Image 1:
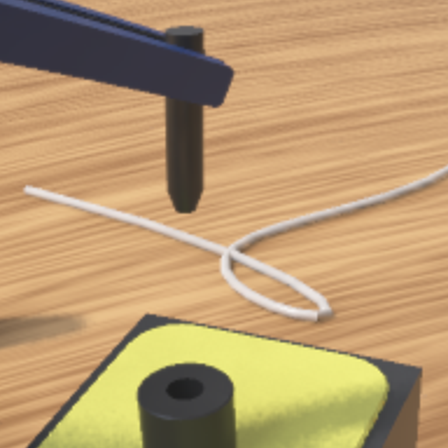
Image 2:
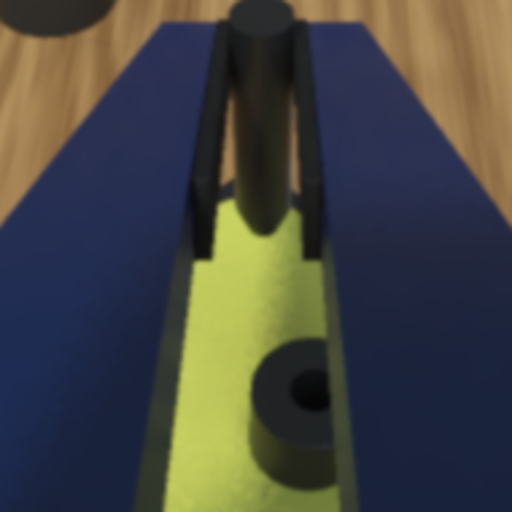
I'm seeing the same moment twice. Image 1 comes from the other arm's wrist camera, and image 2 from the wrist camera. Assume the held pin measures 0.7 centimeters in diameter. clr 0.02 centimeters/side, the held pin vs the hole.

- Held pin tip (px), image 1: (185, 209)
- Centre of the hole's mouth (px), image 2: (314, 390)
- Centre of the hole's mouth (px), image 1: (185, 389)
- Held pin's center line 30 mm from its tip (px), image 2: (261, 45)
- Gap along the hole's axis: 34 mm
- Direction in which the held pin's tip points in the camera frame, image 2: [0.00, 0.78, 0.63]
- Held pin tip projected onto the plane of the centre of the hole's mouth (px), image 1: (194, 359)

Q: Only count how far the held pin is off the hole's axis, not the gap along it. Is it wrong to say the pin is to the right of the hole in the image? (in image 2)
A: Yes

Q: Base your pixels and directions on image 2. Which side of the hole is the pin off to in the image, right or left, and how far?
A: Left, 9 mm

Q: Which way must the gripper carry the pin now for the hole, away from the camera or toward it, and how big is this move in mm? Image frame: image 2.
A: Toward the camera, 5 mm.

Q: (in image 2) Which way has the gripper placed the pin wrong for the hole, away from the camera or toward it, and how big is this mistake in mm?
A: Away from the camera, 5 mm.
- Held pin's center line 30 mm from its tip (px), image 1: (184, 53)
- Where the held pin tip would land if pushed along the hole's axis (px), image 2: (256, 356)
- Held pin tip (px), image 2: (263, 225)
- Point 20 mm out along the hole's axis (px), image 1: (178, 300)

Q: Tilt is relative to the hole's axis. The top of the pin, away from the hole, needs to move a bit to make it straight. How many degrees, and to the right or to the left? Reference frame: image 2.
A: 2° to the right

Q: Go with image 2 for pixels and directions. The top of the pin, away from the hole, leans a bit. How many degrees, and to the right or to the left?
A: 2° to the left
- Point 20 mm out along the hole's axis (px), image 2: (325, 320)

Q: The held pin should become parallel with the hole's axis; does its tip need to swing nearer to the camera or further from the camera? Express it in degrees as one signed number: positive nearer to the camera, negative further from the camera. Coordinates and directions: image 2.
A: -2

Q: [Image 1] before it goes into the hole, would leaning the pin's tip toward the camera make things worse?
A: yes

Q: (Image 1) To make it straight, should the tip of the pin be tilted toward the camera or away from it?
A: The tip should be tilted 3° away from the camera.
